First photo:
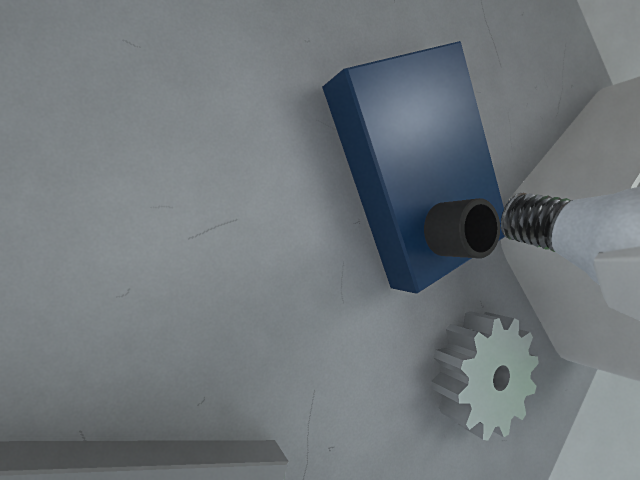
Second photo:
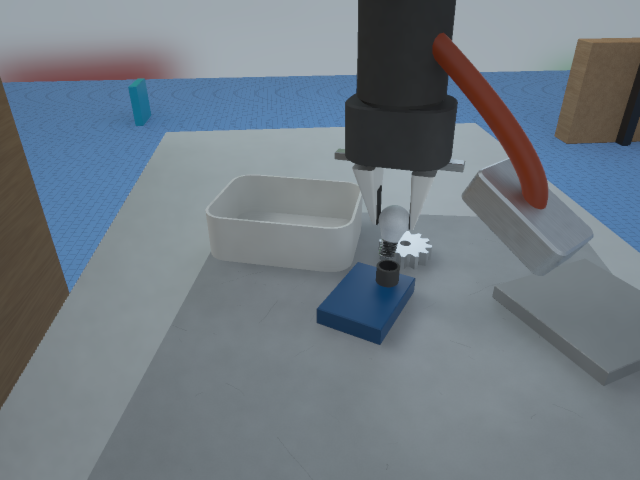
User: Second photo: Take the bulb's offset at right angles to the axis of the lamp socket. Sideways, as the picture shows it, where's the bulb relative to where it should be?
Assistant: Too far left
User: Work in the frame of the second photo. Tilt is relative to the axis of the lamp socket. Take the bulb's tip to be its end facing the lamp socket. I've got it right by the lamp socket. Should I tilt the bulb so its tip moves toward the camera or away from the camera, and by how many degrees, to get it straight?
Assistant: Tip away from the camera, 13°
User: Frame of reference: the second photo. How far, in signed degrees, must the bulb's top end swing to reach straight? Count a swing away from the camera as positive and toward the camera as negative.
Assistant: -13°
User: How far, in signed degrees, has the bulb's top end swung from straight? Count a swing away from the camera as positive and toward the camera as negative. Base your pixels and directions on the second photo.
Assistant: +13°
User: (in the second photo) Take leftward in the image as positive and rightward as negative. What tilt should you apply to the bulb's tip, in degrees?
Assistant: -8°
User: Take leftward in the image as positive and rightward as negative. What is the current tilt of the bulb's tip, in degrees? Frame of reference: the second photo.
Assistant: 8°
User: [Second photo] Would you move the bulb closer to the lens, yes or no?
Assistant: No
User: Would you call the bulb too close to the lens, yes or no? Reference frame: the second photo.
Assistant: Yes
